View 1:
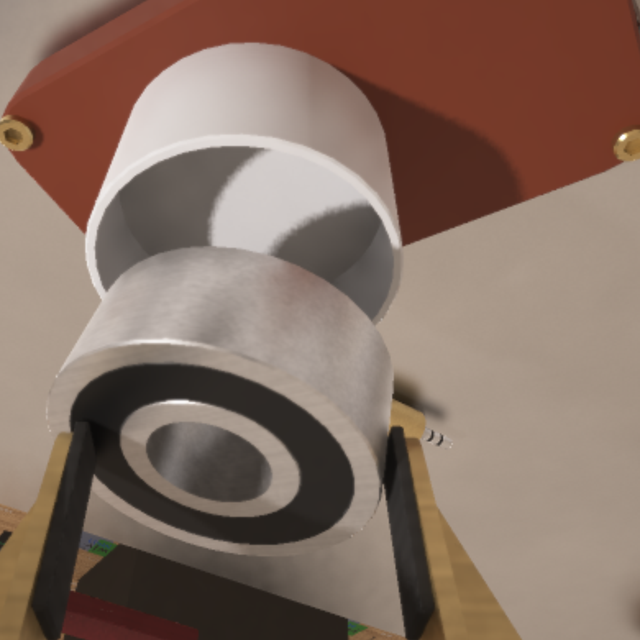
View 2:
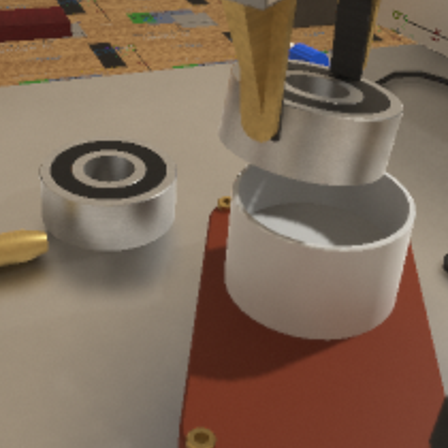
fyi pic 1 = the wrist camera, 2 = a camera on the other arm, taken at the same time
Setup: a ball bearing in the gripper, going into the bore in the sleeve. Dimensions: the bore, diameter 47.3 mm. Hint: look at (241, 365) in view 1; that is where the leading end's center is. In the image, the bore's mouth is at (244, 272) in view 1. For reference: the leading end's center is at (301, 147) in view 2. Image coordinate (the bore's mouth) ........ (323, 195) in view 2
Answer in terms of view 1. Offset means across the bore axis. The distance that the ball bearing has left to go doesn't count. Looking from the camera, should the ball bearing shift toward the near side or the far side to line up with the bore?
Near side

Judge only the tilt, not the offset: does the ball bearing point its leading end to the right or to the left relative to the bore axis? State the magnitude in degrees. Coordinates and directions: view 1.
Right, 10°

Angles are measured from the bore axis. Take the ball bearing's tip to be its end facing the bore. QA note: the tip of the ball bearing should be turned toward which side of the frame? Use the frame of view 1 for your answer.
Left
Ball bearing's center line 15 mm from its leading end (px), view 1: (214, 446)
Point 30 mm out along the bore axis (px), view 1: (226, 433)
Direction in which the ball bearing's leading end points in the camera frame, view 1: [0.21, -0.61, 0.77]
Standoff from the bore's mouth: 12.1 mm
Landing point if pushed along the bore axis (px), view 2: (296, 185)
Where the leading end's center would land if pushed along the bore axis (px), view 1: (247, 309)
